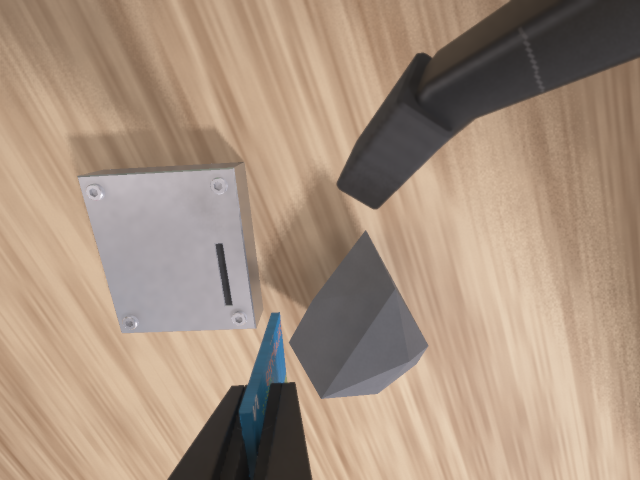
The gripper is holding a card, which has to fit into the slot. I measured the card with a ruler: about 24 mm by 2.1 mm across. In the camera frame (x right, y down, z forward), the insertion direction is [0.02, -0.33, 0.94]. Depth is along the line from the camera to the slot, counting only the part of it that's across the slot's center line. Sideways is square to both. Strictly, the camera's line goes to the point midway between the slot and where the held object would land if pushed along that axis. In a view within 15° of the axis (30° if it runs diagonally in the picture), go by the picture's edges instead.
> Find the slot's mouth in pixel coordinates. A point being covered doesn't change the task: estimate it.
[223, 275]
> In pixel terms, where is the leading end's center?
[280, 353]
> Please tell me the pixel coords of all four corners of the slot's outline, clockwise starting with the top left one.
[215, 244], [222, 243], [232, 305], [225, 306]
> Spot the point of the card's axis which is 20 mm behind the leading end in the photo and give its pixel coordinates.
[266, 414]
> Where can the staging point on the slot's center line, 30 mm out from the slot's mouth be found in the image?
[193, 320]
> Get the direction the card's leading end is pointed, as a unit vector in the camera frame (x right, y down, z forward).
[0.02, -0.32, 0.95]
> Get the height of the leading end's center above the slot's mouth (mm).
41
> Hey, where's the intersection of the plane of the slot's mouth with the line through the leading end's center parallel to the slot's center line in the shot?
[296, 283]
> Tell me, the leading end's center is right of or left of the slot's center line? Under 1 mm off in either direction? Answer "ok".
Right
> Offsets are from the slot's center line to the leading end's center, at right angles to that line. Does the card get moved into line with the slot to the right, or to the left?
left
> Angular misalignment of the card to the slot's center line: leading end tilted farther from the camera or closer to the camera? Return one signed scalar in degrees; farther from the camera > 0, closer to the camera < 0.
1
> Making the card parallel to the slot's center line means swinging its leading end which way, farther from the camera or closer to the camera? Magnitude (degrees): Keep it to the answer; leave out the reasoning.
1° closer
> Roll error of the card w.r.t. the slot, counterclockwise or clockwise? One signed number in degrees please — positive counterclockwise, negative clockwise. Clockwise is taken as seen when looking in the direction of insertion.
0
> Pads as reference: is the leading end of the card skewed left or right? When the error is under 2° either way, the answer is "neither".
Right
